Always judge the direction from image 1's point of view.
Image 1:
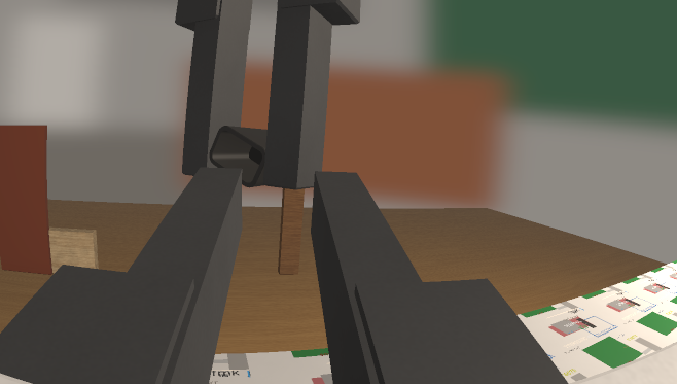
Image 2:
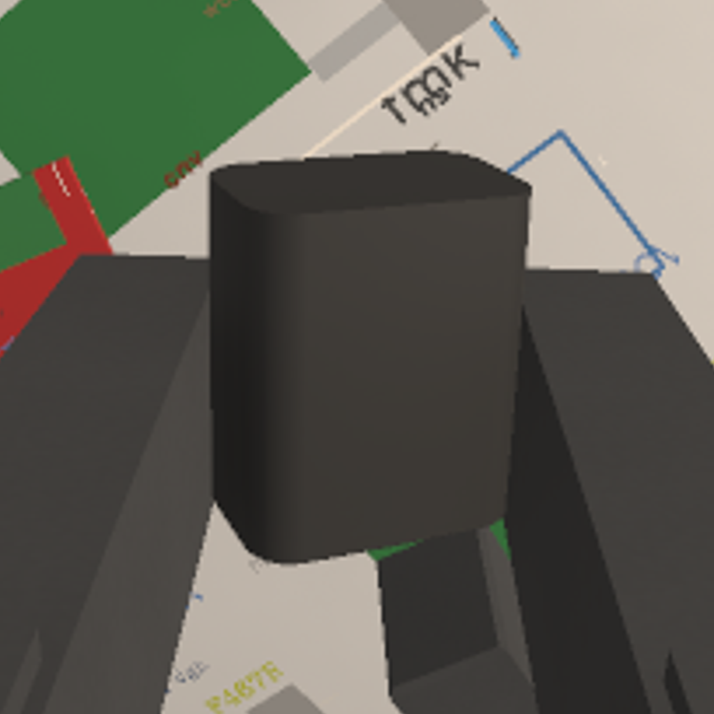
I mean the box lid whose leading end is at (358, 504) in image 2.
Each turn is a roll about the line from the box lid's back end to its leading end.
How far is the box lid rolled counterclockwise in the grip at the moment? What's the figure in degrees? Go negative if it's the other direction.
-24
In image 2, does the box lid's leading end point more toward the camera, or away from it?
Away
